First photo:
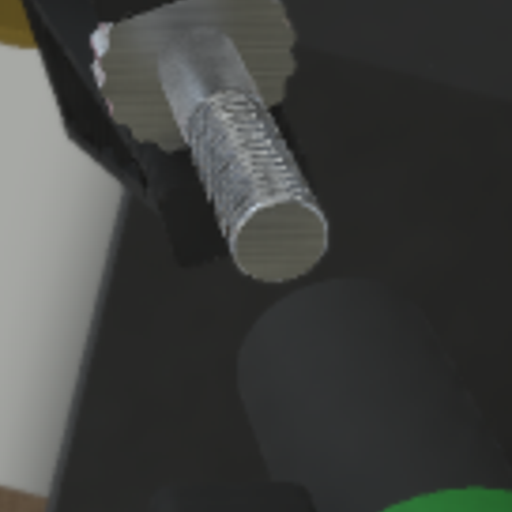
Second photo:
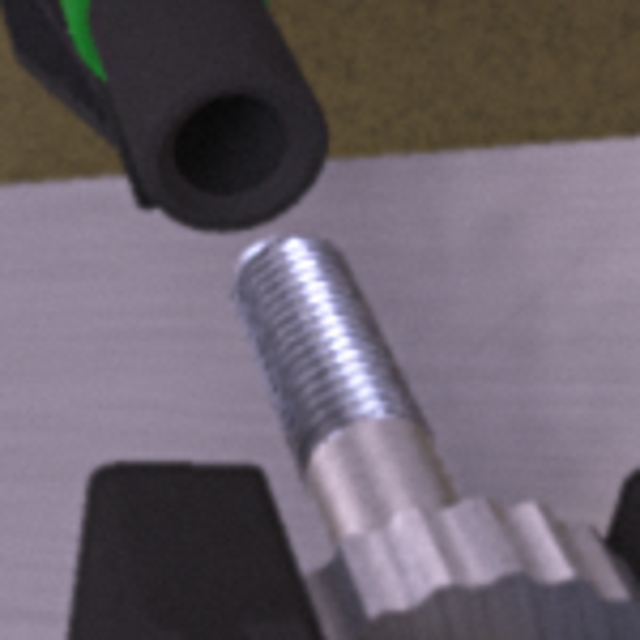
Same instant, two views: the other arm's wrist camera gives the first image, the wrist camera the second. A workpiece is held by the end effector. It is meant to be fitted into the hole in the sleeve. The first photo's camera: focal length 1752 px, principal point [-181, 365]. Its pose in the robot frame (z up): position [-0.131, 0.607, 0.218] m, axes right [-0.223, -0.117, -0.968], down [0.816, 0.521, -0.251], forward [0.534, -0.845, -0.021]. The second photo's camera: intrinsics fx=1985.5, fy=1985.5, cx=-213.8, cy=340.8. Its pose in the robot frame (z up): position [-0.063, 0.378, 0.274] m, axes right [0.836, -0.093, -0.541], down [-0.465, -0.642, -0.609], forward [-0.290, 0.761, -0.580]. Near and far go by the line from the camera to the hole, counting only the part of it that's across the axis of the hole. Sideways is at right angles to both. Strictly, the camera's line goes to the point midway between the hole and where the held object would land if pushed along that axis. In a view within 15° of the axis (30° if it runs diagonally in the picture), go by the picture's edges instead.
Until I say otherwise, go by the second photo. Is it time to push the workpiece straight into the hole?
Yes. It's lined up and straight, so push it straight in.
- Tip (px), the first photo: [280, 242]
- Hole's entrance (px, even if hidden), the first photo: [332, 358]
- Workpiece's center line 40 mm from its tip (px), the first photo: [188, 46]
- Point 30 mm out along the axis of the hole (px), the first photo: [244, 169]
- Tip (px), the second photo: [287, 278]
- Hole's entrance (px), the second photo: [234, 154]
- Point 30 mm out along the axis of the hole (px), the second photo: [337, 389]
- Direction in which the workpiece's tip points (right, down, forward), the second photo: [-0.03, -0.56, 0.83]
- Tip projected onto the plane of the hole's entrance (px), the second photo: [233, 156]
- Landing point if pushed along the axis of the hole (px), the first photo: [334, 357]
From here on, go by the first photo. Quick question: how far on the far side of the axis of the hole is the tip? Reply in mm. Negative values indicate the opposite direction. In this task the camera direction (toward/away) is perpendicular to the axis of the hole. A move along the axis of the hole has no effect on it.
0.0
